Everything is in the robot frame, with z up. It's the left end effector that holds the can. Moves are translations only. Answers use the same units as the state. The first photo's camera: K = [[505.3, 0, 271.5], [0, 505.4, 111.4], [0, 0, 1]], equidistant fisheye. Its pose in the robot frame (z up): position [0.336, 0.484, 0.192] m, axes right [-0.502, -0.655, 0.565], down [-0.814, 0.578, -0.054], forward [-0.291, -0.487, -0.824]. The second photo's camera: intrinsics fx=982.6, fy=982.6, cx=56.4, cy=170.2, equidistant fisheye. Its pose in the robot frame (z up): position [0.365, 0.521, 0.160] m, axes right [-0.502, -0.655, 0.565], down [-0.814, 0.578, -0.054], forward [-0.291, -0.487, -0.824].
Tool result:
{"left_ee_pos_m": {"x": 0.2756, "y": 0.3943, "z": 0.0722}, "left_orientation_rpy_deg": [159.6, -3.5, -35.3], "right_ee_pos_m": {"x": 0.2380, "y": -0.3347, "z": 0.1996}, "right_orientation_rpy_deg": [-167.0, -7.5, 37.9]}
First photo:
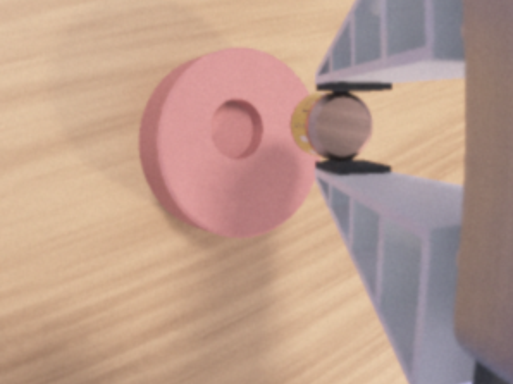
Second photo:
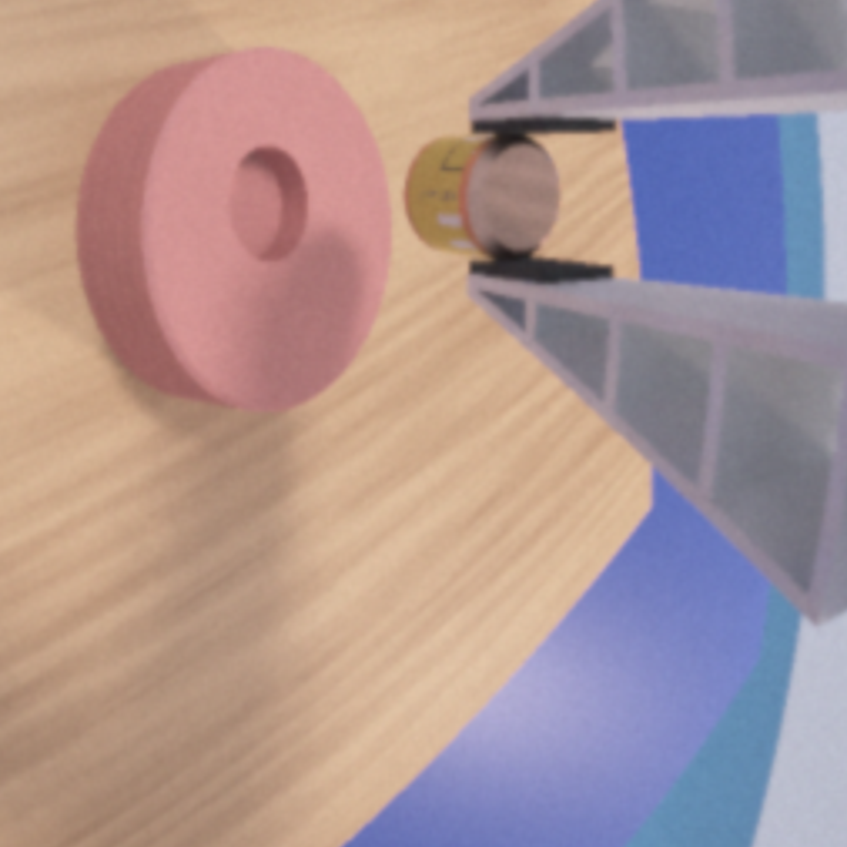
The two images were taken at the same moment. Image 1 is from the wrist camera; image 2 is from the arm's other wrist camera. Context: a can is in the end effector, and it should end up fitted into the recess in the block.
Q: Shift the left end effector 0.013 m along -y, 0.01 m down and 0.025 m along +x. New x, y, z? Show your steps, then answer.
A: Now at {"x": 0.2756, "y": 0.3943, "z": 0.0722}
Move by {"x": 0.0250, "y": -0.0130, "z": -0.0100}
x: 0.2756 + 0.0250 = 0.3006
y: 0.3943 - 0.0130 = 0.3813
z: 0.0722 - 0.0100 = 0.0622
So: {"x": 0.3006, "y": 0.3813, "z": 0.0622}
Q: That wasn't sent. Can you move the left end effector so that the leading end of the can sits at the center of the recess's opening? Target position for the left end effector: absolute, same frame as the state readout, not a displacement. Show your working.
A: Now at {"x": 0.2756, "y": 0.3943, "z": 0.0722}
Move by {"x": 0.0068, "y": 0.0104, "z": -0.0343}
x: 0.2756 + 0.0068 = 0.2824
y: 0.3943 + 0.0104 = 0.4047
z: 0.0722 - 0.0343 = 0.0379
So: {"x": 0.2824, "y": 0.4047, "z": 0.0379}
